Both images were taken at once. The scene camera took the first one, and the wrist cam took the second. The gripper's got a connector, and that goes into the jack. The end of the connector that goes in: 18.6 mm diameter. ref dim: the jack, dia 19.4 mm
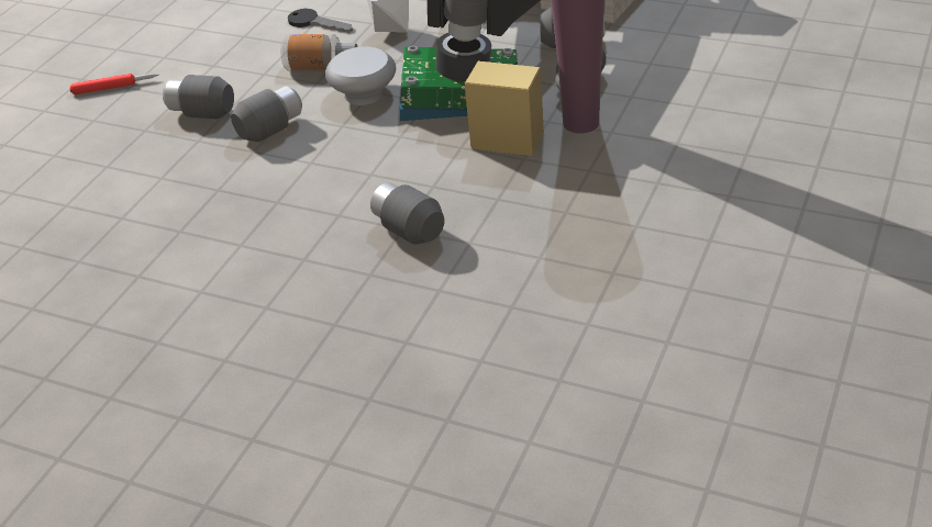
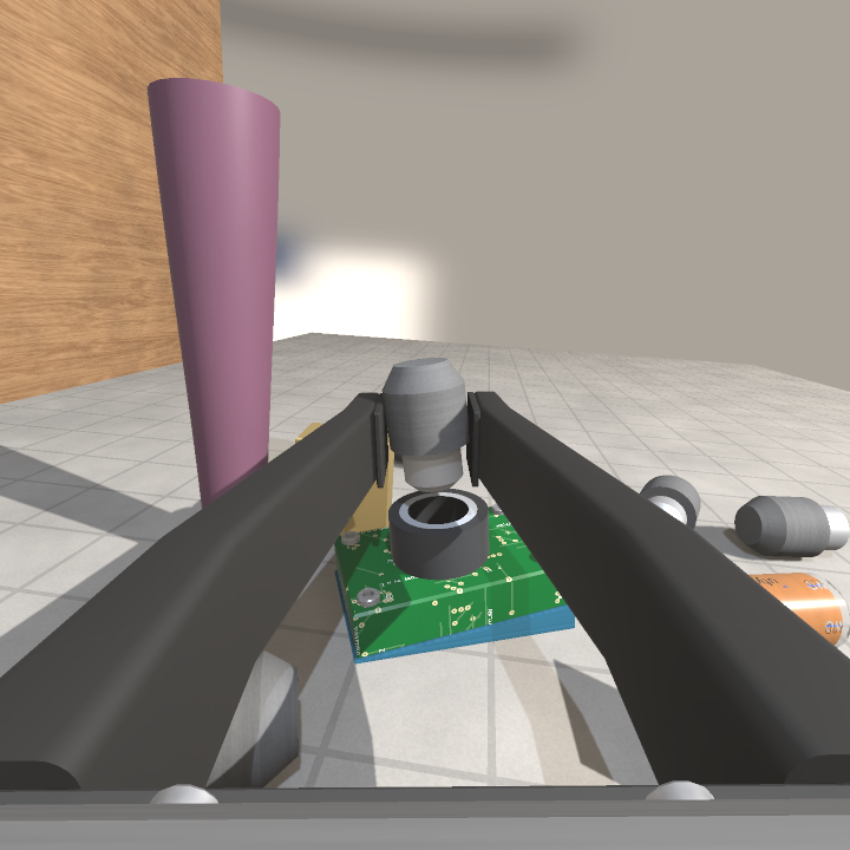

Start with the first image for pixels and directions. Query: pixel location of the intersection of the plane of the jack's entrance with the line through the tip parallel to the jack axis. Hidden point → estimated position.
(463, 46)
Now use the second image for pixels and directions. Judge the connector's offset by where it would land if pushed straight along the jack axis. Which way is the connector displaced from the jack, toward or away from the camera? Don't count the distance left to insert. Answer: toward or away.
away
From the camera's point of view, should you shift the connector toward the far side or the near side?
The near side
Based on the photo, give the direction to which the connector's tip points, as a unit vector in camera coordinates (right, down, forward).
[0.12, 0.96, 0.25]
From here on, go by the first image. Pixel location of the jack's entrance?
(464, 44)
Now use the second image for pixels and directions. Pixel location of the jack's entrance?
(438, 509)
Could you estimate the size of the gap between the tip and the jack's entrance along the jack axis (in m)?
0.0076
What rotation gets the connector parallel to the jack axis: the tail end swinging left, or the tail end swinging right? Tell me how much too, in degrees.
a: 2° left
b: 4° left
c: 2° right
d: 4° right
d
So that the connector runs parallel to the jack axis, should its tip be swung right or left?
left
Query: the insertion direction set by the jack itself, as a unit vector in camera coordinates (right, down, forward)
[0.05, 0.95, 0.30]
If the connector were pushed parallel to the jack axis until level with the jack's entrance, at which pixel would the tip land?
(436, 505)
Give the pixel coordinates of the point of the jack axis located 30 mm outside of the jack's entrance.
(433, 419)
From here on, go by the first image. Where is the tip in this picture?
(464, 35)
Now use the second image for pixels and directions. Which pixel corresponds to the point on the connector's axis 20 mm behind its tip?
(427, 423)
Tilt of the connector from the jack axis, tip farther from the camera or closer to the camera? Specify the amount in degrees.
3° closer
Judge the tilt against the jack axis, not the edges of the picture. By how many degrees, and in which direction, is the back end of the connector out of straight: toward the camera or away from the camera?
3°, away from the camera
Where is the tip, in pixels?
(435, 484)
